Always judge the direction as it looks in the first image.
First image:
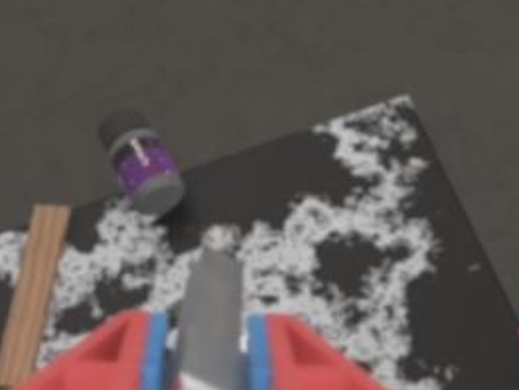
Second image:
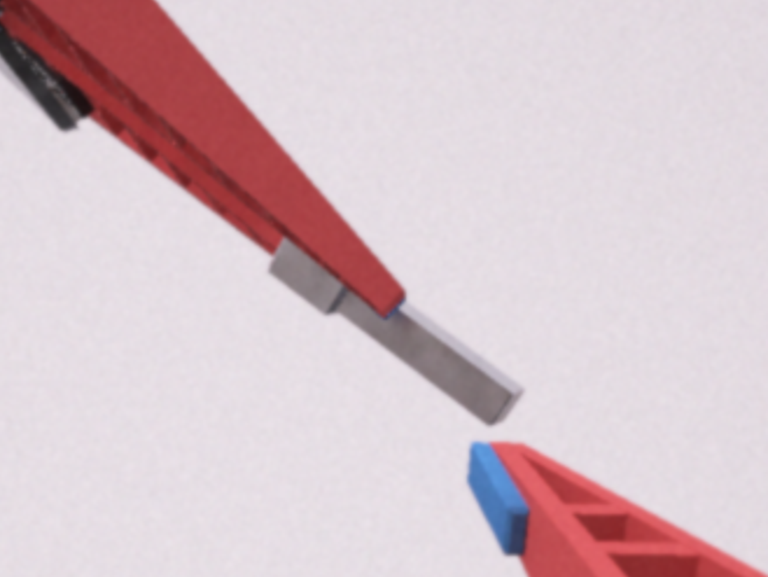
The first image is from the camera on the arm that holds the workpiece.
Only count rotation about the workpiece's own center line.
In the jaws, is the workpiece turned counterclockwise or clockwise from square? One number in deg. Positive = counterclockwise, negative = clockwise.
-26
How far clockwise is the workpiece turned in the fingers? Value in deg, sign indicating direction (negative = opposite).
26
